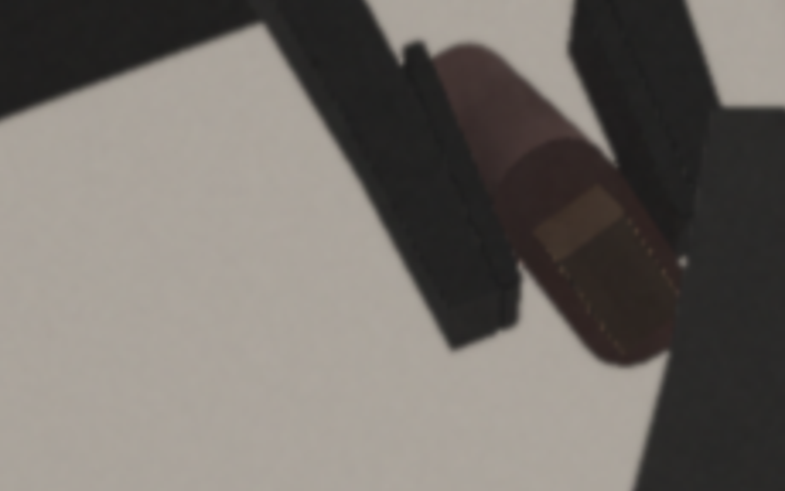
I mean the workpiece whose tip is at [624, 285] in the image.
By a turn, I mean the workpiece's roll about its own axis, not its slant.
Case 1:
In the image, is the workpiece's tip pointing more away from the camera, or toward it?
toward
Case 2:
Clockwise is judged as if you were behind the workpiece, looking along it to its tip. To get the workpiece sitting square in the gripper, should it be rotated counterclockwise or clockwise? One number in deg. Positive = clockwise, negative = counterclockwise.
-16
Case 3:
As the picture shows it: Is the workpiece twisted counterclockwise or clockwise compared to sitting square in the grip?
counterclockwise
